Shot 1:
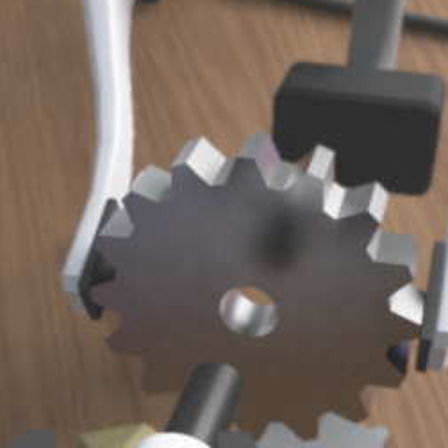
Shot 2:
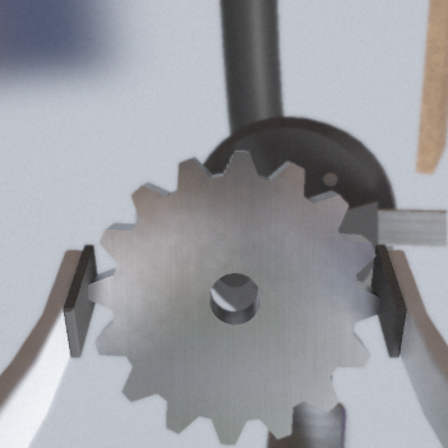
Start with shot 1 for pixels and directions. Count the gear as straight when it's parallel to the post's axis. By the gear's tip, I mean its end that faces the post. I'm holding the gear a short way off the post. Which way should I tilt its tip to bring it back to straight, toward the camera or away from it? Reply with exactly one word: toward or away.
toward
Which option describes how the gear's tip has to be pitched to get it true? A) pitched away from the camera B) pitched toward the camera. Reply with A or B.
B
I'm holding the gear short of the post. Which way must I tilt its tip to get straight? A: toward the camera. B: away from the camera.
A
